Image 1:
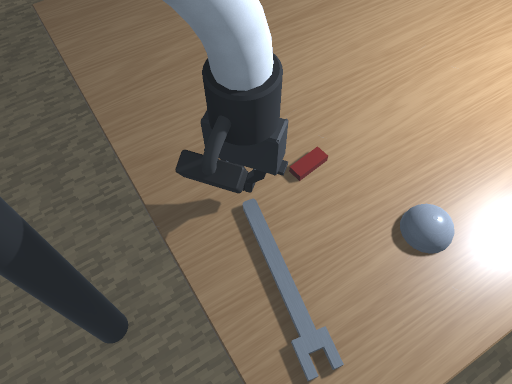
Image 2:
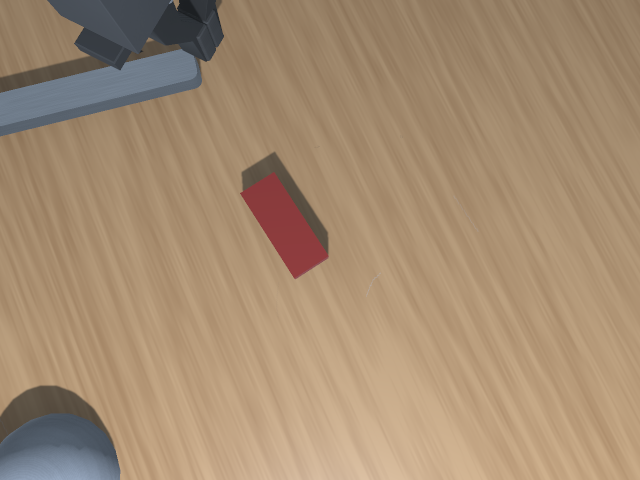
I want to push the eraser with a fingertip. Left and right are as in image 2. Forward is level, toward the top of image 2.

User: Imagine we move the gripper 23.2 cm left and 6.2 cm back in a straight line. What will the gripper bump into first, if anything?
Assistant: Nothing
